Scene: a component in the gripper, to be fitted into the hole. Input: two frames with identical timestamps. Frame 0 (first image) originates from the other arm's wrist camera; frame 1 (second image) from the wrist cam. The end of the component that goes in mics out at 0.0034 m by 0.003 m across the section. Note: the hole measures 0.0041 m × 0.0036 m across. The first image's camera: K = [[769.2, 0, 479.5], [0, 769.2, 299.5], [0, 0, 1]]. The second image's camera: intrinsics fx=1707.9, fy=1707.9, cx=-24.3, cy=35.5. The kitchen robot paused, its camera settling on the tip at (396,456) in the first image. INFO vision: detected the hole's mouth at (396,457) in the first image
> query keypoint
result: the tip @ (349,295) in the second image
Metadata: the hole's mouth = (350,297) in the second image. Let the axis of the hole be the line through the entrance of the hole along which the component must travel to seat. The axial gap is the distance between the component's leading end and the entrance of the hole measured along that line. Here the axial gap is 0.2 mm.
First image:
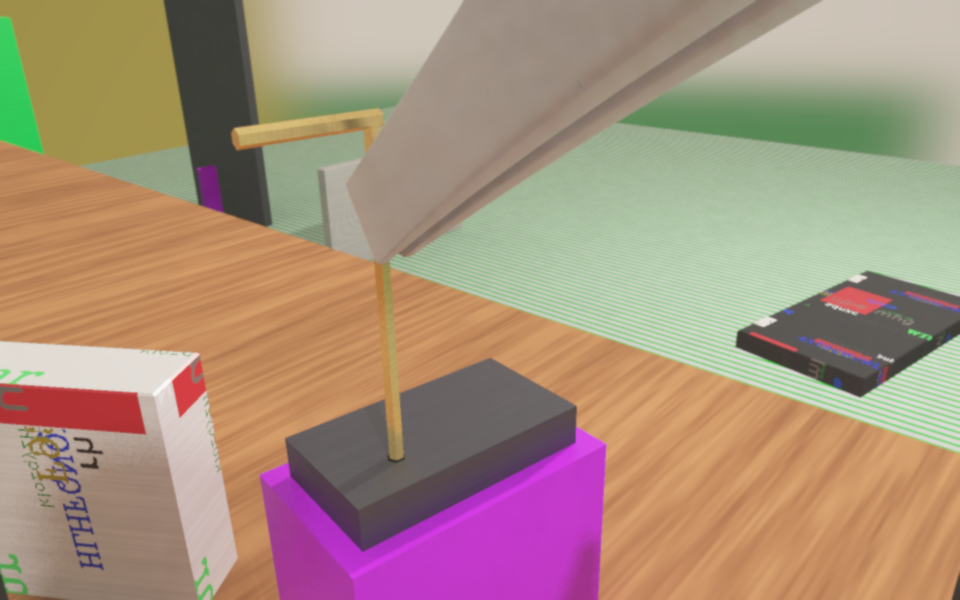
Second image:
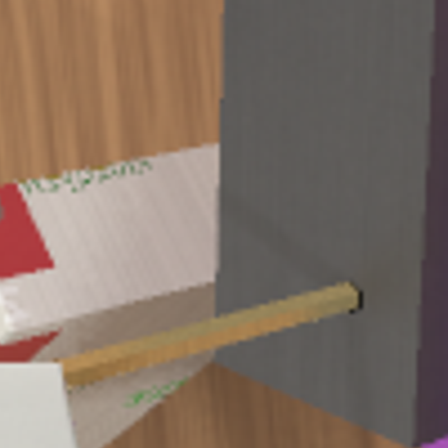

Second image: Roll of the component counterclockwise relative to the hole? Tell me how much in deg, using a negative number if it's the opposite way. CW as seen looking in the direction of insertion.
0
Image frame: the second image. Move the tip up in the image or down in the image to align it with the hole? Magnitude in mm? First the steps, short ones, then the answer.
Tip at (349,295), hole at (350,297)
Gap along the axis ≈ 0.2 mm
Pushed straight in, it lands at (350,295)
Its miss has a component of 1.5 px up in the image
Scale that way ≈ 8.87 px/mm
Offset = 1.5 / 8.87 = 0.2 mm
Answer: 0.2 mm down
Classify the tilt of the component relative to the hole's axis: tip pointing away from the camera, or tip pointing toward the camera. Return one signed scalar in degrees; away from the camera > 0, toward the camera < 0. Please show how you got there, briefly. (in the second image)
If it were straight, the component would be seen about 45° from end-on
It's seen about 45° from end-on
Its tail end leans 45 - 45 = 0°
Answer: 0
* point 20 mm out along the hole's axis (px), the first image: (389,375)
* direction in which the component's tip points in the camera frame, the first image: [0.02, 0.92, 0.39]
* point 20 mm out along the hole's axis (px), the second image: (223,332)
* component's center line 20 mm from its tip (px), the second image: (221,331)
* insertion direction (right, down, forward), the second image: [0.82, -0.11, 0.57]
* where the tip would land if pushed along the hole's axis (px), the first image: (396,457)
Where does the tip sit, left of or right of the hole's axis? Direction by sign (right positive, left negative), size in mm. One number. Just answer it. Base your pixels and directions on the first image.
+0.1
